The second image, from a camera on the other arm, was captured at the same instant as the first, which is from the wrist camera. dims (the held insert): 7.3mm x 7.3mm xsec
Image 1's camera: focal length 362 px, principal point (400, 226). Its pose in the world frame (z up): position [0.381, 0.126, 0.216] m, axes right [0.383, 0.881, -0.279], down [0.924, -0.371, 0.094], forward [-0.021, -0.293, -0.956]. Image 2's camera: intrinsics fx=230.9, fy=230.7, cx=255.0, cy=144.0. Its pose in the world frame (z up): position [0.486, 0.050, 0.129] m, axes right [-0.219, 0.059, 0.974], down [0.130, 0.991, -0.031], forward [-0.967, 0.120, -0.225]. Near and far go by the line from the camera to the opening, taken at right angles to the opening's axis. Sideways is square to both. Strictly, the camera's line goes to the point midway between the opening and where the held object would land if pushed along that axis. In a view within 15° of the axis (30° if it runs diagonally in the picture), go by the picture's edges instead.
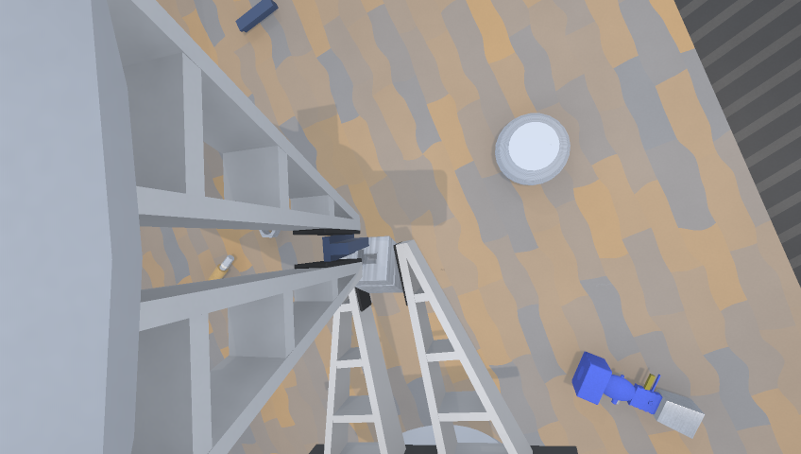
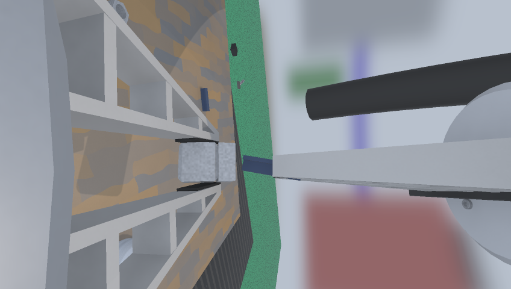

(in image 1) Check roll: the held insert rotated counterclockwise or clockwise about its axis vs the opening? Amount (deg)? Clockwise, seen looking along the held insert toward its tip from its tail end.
Counterclockwise, 2°

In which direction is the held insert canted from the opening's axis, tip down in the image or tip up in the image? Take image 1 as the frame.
Up

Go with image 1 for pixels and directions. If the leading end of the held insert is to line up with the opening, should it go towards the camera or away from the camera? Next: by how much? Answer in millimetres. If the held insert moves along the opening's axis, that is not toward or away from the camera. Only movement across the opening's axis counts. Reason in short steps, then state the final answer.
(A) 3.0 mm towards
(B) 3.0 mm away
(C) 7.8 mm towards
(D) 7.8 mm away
Image 1: tip at (358, 242), opening at (366, 258)
Image 2: tip at (243, 163), opening at (233, 163)
Let g be the gap along the axis, d the offset away from image 1's camera, and s the offset downward in image 1
s ≈ -3.2 mm
In image 1 it looks 5.4 mm out along the axis: 0.49 g + 0.87 d + 0.02 s = 5.4
In image 2 it looks 5.1 mm out along the axis: 0.99 g - 0.09 d + 0.1 s = 5.1
Solving: g = 5.8 mm, d = 3.0 mm
So: A

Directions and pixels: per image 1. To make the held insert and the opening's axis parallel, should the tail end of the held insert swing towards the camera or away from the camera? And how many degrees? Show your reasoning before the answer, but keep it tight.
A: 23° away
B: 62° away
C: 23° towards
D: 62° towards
Tip at (358, 242)
20 mm back along its center line: (343, 246)
If it were straight, that would be at (331, 221)
The difference has a component of 20.9 px towards the camera
At about 2.69 px/mm, that's 20.9 / 2.69 = 7.8 mm
Its tail end leans asin(7.8 / 20) = 23° that way, so its tip points away from the camera
So: A

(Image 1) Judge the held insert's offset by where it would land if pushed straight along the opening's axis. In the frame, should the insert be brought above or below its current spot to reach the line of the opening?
Below

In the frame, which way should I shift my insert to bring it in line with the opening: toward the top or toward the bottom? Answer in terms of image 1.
bottom
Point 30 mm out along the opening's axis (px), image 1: (324, 230)
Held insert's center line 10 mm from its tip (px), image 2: (263, 166)
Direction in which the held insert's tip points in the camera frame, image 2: [-0.97, -0.15, 0.20]
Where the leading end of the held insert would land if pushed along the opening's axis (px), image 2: (232, 163)
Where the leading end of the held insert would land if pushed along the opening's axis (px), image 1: (365, 247)

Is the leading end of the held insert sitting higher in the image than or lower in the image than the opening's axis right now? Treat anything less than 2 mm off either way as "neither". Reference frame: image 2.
neither

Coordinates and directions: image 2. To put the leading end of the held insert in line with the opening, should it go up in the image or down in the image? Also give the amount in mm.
Down, 0.2 mm
